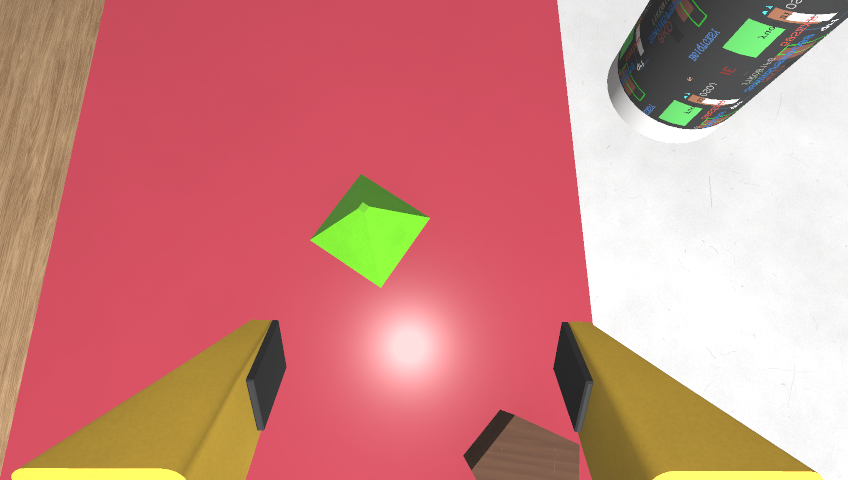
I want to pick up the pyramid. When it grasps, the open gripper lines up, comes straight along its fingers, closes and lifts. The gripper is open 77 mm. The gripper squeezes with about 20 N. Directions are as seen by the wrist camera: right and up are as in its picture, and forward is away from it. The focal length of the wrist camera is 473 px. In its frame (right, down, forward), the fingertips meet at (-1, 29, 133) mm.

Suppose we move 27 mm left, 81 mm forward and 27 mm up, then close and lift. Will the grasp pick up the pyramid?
No.

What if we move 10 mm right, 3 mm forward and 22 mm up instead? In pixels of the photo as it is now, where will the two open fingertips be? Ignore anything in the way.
(320, 265) and (588, 267)

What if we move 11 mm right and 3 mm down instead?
(321, 353) and (594, 354)

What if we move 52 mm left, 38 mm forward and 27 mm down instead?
(169, 396) and (383, 397)

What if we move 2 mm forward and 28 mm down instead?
(284, 440) and (555, 441)
